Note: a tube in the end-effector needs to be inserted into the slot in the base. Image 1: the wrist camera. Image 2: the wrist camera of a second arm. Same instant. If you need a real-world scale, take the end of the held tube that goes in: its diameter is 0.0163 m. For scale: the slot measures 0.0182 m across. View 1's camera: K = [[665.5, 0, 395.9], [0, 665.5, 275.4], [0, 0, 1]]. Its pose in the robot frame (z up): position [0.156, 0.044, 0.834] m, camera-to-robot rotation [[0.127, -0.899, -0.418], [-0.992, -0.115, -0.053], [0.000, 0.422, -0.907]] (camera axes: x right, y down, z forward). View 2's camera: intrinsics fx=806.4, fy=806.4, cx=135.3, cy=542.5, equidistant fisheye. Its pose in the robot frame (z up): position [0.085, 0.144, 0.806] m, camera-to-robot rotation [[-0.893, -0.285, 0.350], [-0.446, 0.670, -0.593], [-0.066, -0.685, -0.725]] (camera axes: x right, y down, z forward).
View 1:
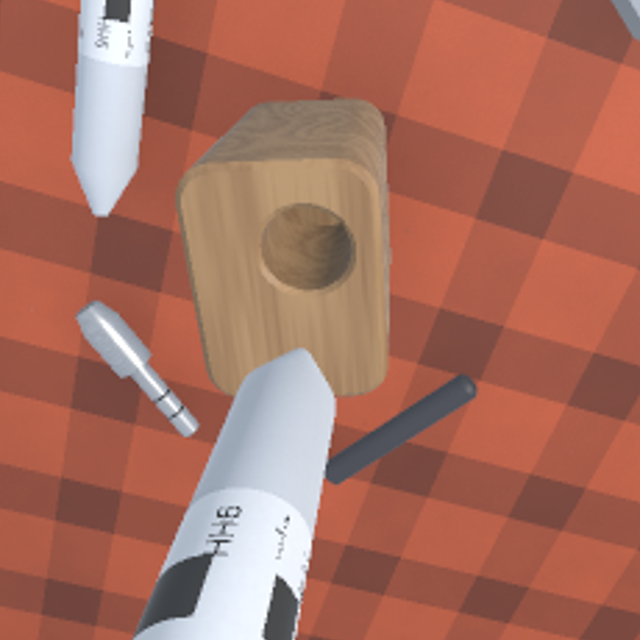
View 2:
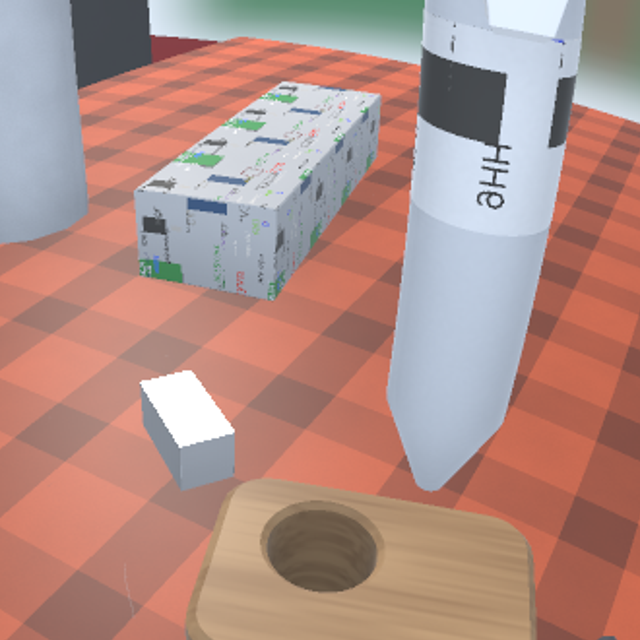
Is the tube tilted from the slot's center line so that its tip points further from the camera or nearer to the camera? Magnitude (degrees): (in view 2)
1 degree further
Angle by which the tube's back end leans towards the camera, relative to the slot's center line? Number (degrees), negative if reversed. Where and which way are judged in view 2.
+1
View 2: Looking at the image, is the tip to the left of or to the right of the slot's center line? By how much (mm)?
14.0 mm right
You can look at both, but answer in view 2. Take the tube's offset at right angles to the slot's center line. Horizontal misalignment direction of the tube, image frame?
right
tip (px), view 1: (300, 357)
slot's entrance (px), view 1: (305, 251)
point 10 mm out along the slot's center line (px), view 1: (298, 272)
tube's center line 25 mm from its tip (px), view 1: (274, 444)
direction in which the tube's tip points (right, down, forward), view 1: [0.02, -0.41, 0.91]
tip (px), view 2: (428, 481)
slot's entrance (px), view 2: (323, 544)
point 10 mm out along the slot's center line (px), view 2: (329, 499)
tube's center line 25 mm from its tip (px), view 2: (459, 336)
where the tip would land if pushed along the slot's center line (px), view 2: (408, 560)
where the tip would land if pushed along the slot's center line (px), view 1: (311, 314)
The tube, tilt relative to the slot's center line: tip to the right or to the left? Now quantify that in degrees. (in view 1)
2 degrees right
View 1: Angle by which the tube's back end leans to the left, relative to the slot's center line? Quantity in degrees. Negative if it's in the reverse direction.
+2
